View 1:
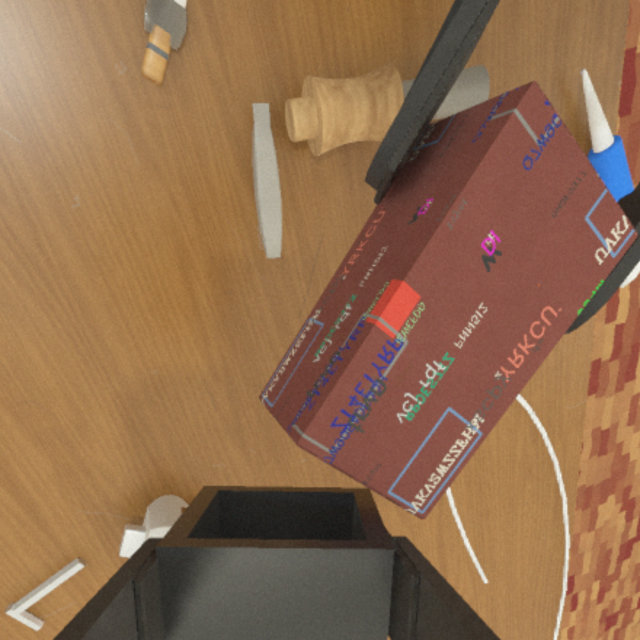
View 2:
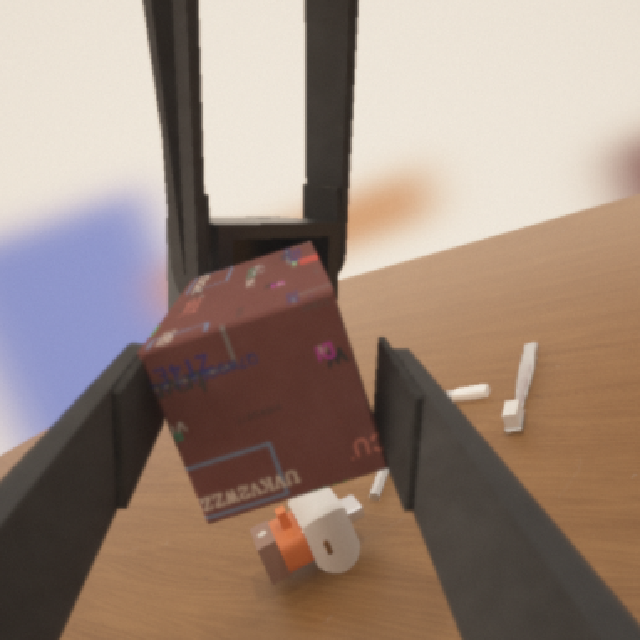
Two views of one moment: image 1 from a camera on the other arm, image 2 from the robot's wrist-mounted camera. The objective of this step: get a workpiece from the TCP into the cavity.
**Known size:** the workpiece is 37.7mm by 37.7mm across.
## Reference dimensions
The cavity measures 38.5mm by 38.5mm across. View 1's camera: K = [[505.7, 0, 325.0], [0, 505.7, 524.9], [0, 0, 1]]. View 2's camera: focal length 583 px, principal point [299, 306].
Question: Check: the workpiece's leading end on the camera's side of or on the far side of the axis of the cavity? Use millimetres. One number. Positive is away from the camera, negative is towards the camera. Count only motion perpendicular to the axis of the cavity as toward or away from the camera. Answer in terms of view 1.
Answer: 4
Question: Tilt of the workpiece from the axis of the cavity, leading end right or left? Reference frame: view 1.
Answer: Left
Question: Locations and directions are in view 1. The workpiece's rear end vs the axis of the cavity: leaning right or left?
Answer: Right
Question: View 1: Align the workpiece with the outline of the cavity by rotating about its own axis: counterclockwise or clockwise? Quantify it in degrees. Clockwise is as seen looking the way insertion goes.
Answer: Clockwise, 20 deg
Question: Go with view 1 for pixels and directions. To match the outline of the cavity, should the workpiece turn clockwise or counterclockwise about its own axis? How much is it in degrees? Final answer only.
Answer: Clockwise, 20 deg
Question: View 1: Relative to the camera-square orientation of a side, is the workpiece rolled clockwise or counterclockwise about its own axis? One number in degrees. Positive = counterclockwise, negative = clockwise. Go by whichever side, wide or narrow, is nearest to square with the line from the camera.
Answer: 28
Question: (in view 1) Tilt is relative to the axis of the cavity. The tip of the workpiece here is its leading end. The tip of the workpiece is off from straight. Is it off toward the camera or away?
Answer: toward
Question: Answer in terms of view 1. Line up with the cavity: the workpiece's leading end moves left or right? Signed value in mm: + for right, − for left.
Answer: -13
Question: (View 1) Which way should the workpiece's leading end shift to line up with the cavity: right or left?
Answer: Left
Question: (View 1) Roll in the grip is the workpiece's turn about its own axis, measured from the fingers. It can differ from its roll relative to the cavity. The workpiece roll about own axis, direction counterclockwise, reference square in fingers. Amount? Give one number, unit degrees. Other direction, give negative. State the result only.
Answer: 20
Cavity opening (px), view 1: [282, 511]
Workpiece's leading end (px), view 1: [336, 457]
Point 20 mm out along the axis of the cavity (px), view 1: [281, 431]
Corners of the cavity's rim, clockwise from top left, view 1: [218, 490], [353, 492], [367, 540], [186, 538]
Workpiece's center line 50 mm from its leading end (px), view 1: [460, 273]
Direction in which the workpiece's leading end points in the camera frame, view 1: [-0.56, 0.80, 0.23]
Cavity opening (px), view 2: [282, 294]
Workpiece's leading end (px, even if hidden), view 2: [270, 317]
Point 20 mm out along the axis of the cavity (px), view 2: [318, 304]
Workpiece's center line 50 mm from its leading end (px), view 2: [269, 372]
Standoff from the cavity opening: 13 mm
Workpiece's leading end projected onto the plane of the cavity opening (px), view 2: [249, 309]
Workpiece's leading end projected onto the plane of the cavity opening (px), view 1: [334, 507]
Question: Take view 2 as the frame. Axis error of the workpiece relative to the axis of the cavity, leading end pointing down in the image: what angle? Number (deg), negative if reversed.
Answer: -13
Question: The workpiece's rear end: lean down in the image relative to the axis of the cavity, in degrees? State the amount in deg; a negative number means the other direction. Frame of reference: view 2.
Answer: 13
